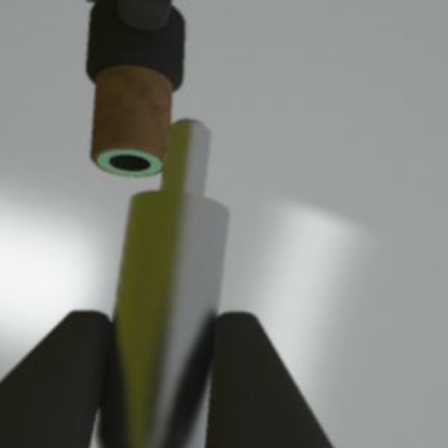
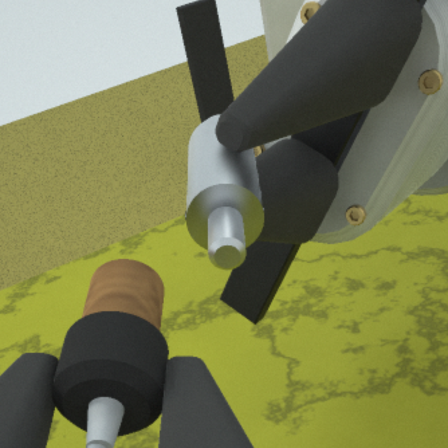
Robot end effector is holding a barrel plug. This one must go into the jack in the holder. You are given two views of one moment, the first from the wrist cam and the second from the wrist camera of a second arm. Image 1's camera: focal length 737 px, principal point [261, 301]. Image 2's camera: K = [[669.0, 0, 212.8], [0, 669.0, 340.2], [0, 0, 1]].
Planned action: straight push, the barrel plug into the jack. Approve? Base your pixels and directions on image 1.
Not yet. Swing the barrel plug's back end 4.7° right, pivoting on its leading end. Shift the barrel plug 7.7 mm left and 13.8 mm away from the camera. Then guide it straight in.
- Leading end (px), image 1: [190, 125]
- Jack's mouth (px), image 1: [129, 163]
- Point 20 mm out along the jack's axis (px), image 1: [121, 301]
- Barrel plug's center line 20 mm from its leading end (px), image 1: [170, 280]
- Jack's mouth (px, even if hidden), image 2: [127, 287]
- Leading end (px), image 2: [227, 256]
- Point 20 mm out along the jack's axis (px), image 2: [140, 214]
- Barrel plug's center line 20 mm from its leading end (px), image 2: [223, 193]
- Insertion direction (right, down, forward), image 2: [-0.02, 0.68, -0.73]
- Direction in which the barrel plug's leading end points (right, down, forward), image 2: [0.01, 0.62, -0.78]
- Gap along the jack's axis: 0.3 mm
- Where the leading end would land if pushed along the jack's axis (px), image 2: [227, 258]
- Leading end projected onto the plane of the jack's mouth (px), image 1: [190, 123]
